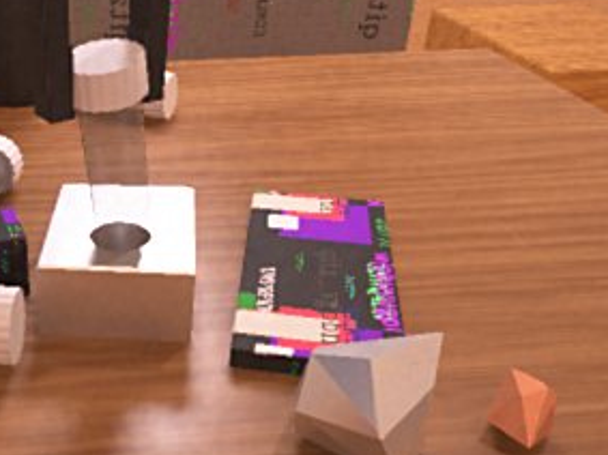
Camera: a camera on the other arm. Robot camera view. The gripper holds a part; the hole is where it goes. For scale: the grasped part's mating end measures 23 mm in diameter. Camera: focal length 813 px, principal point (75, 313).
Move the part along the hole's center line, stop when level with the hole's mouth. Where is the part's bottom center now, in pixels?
(122, 234)

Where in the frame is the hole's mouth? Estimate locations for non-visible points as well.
(120, 235)

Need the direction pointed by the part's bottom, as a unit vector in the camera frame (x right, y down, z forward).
[0.14, 0.76, 0.64]

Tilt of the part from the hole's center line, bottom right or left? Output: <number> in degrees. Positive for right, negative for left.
7

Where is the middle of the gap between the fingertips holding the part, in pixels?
(100, 106)

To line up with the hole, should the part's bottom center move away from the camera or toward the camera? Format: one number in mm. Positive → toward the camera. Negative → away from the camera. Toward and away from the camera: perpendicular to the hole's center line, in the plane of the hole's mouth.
2

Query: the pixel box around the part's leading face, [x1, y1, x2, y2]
[96, 201, 148, 231]

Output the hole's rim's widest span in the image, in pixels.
64

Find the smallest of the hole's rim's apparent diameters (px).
30

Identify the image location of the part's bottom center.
(122, 215)

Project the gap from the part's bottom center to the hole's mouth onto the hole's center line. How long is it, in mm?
8 mm

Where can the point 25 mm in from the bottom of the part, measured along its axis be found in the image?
(115, 160)

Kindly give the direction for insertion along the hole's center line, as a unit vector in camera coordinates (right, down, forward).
[0.02, 0.84, 0.55]

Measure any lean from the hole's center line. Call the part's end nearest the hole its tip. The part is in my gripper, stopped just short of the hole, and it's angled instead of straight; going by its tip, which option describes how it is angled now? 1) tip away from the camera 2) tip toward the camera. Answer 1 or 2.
1

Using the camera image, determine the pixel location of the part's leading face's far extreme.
(122, 201)
